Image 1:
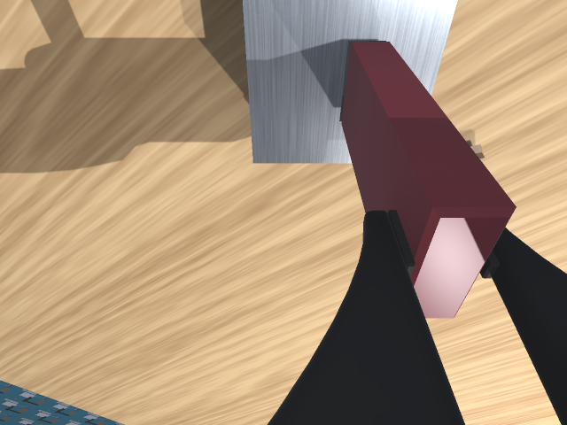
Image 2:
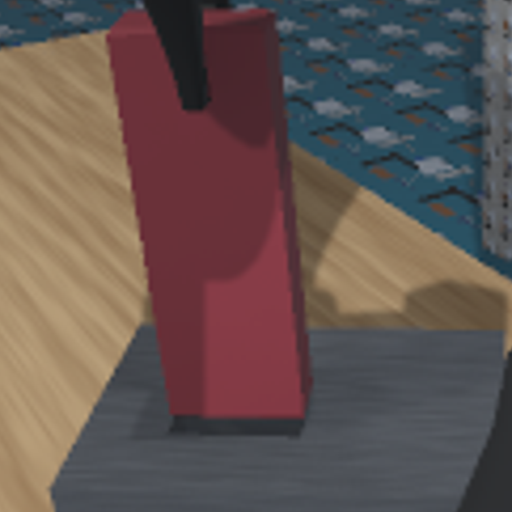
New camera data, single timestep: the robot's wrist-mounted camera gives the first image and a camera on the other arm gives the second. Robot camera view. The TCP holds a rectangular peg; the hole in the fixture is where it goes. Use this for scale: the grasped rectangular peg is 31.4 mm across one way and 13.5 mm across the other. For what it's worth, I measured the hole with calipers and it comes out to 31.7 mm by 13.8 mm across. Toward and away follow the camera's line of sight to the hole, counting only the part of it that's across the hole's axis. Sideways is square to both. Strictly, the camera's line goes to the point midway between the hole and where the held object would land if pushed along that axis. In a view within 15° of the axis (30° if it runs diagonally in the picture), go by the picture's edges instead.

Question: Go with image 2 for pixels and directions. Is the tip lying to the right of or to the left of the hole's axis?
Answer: Right
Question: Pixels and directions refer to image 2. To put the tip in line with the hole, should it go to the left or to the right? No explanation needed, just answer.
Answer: Left
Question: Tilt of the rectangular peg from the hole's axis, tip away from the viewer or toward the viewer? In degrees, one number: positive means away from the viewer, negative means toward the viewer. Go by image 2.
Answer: 0
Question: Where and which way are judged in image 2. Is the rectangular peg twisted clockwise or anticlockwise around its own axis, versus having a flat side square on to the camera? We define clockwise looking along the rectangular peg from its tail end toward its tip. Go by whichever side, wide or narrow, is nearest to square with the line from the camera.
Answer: Clockwise
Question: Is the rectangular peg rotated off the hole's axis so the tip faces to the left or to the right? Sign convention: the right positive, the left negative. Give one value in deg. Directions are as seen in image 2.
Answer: +1
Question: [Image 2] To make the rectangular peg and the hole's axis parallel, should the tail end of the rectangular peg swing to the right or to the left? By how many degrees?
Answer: 1 deg right
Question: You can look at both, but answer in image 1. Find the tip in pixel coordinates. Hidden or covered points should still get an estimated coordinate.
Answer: (363, 84)
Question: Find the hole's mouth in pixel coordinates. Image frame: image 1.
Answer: (361, 84)
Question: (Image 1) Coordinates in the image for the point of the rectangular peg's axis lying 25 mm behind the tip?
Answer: (376, 114)
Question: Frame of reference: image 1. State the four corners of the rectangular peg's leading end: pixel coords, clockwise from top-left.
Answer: (353, 44), (384, 44), (371, 119), (344, 119)
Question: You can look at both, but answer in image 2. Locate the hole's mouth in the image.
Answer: (239, 418)
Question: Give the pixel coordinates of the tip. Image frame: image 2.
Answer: (243, 404)
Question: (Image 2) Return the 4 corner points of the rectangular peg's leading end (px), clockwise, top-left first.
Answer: (188, 390), (307, 392), (300, 418), (177, 416)
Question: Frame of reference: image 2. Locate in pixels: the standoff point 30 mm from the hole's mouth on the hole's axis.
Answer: (226, 309)
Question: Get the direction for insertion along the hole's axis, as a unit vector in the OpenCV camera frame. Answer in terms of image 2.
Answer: [0.02, 0.86, 0.51]
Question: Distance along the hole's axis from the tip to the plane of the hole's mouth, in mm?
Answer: 4.2 mm
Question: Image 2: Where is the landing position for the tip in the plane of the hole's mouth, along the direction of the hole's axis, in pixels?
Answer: (245, 418)
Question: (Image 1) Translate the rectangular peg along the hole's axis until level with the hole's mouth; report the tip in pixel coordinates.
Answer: (361, 80)
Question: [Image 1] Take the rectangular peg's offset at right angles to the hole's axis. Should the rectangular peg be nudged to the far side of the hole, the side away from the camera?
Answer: Yes
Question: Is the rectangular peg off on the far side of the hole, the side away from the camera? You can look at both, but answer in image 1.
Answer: No
